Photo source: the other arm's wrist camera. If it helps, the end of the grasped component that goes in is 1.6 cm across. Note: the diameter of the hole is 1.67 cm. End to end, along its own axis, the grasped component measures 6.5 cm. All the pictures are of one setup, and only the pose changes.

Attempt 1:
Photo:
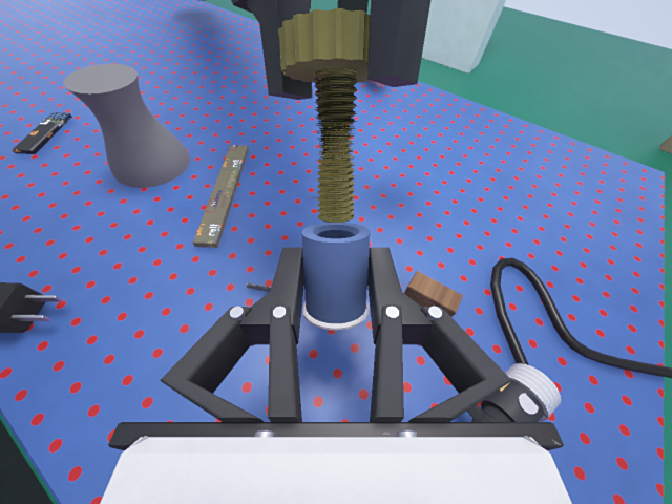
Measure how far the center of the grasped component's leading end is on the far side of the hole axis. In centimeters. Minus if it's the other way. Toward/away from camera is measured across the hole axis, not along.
0.00

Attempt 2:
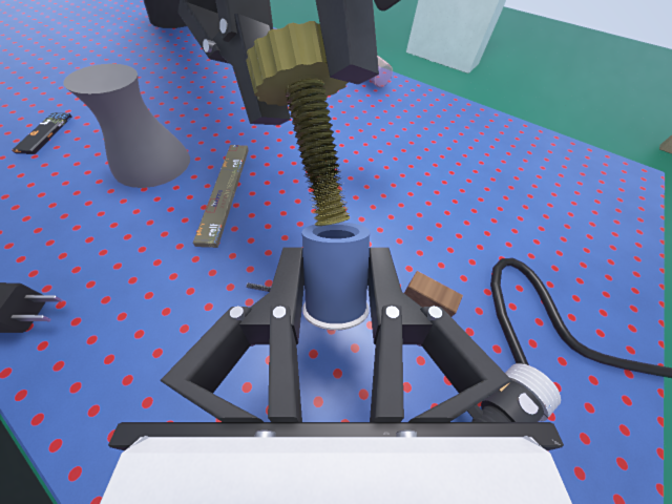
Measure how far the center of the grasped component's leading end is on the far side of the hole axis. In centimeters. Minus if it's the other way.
-0.14

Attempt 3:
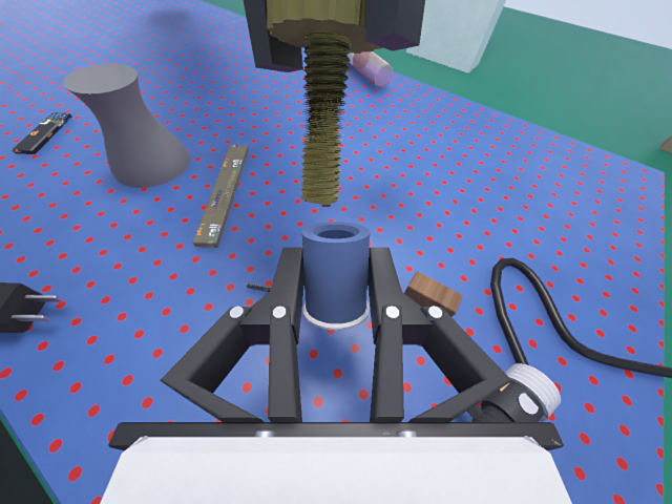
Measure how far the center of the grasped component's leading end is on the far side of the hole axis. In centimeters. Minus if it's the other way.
-0.21

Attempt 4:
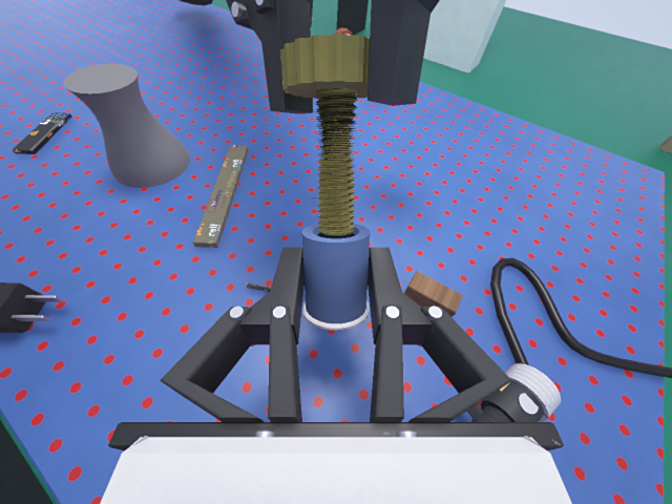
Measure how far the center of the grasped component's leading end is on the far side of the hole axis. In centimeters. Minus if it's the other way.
0.01

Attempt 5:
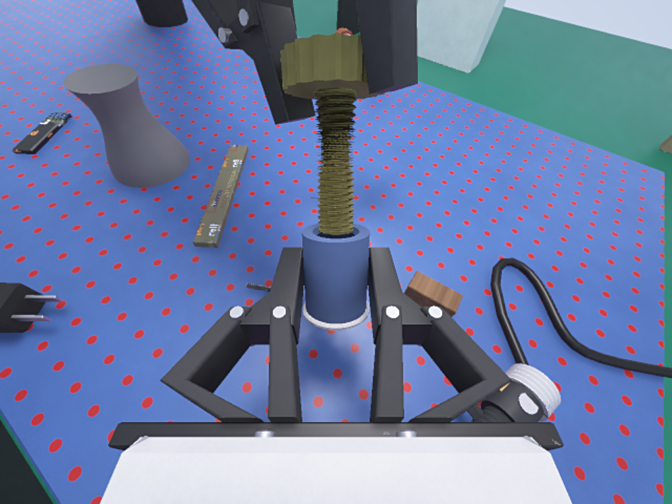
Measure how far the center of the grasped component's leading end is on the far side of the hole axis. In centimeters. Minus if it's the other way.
0.02

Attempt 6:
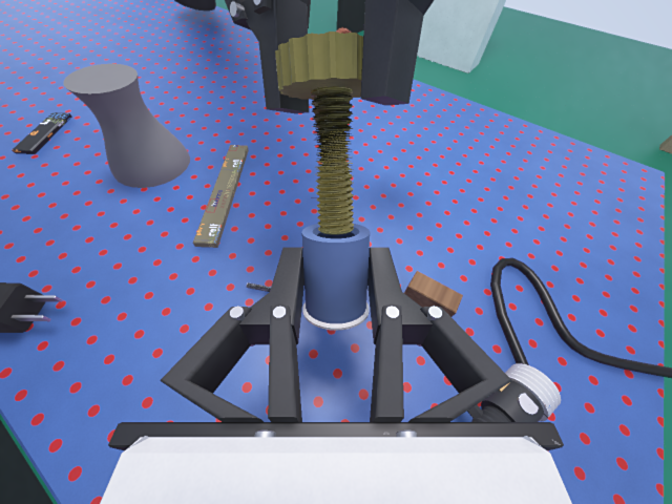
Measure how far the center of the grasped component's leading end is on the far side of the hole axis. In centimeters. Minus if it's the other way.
-0.02
